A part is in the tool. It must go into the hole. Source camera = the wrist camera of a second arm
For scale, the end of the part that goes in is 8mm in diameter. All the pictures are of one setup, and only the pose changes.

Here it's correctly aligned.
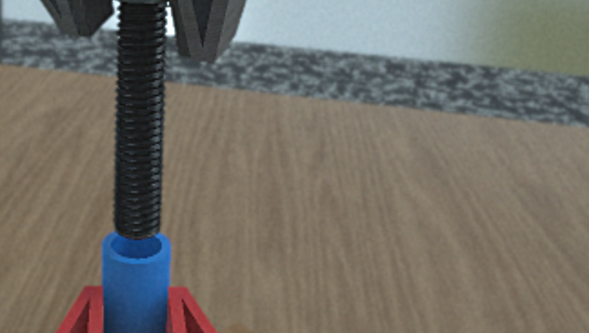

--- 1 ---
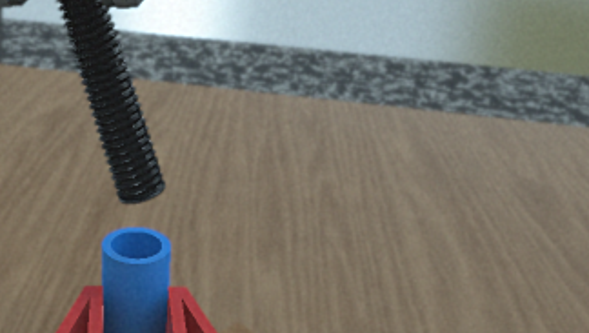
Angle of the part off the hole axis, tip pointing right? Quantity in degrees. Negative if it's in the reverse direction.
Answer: 18
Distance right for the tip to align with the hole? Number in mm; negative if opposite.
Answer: -0.8
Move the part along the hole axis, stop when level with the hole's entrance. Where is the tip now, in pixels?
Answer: x=141, y=255
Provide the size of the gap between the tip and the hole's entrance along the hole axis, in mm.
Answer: 10.6 mm

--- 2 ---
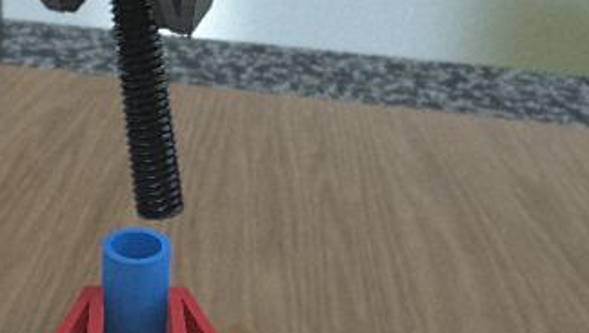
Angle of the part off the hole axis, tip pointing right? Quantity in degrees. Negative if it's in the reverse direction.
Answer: 9
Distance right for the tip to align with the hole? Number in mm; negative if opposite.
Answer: -3.6
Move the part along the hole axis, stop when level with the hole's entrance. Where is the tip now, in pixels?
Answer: x=158, y=250
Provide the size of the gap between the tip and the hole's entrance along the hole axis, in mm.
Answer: 6.9 mm

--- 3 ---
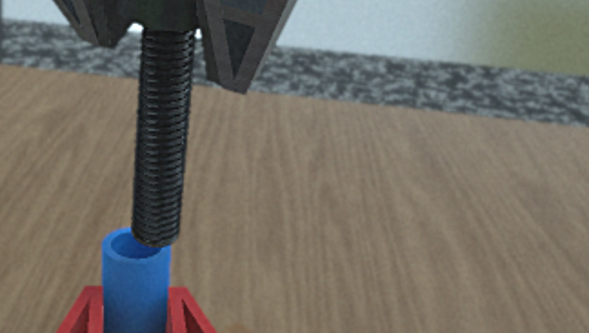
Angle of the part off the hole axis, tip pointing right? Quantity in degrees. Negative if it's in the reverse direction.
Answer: -1
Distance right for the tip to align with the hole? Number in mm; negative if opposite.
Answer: -2.9
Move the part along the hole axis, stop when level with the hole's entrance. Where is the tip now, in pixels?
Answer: x=154, y=251
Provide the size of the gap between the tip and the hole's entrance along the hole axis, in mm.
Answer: 3.4 mm

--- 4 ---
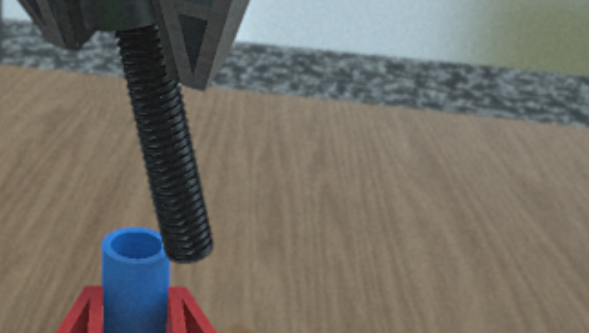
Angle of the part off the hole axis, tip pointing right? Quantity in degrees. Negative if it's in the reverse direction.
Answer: 13
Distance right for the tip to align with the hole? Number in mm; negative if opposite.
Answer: -8.4
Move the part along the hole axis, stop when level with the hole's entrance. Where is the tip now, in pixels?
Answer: x=189, y=263
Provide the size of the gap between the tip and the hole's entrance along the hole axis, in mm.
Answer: 2.3 mm

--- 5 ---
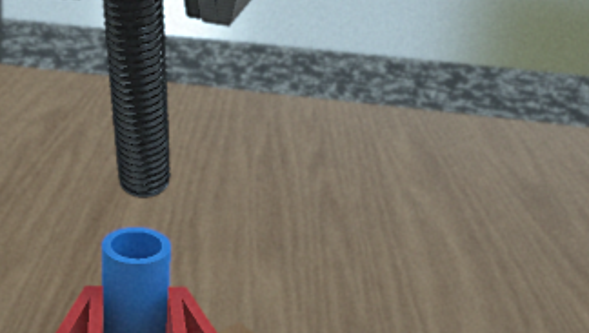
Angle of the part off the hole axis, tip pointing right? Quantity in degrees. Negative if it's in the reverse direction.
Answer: 4
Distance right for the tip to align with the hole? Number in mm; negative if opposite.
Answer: -1.0
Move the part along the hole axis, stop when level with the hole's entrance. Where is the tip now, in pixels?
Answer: x=142, y=266
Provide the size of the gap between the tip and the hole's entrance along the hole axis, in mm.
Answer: 14.5 mm

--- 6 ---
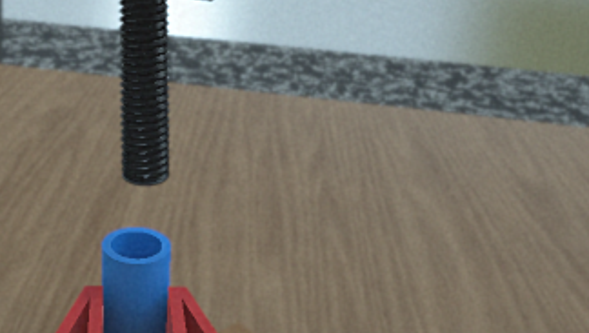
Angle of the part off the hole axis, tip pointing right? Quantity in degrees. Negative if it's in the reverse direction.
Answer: 2
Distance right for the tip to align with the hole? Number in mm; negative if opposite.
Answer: -1.2
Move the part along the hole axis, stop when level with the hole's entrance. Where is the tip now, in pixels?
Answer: x=143, y=239
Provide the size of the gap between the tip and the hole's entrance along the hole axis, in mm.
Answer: 11.2 mm

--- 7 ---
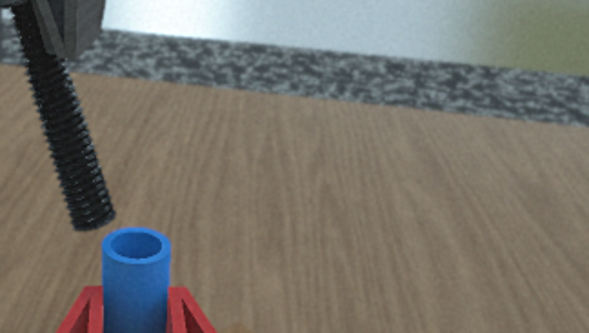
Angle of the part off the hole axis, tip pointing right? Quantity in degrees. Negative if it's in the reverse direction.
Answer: 18
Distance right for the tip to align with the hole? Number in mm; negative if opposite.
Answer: 6.9
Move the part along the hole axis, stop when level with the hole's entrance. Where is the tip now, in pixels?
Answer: x=95, y=230
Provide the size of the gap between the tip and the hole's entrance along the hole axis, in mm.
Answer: 1.5 mm
